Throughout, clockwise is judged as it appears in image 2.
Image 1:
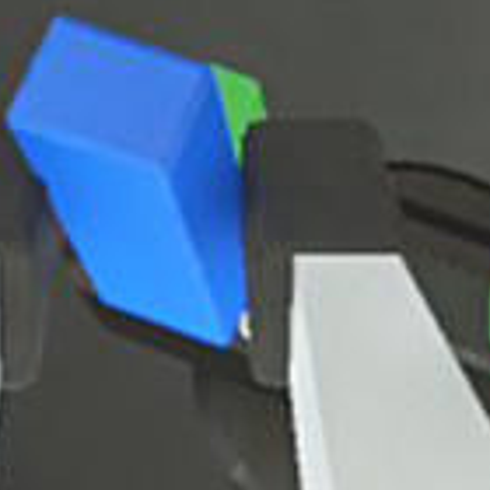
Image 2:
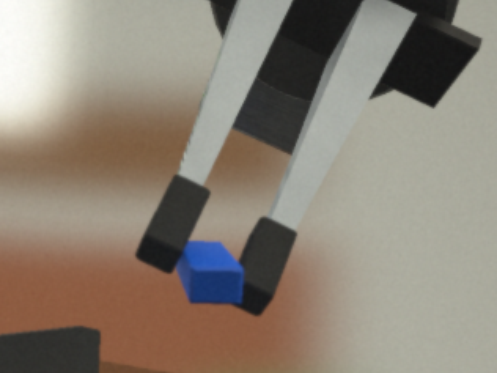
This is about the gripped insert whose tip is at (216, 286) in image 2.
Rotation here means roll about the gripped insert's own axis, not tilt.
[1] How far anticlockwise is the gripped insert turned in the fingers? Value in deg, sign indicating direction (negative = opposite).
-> 23.5

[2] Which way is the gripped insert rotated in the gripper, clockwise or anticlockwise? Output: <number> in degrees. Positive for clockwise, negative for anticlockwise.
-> -23.5
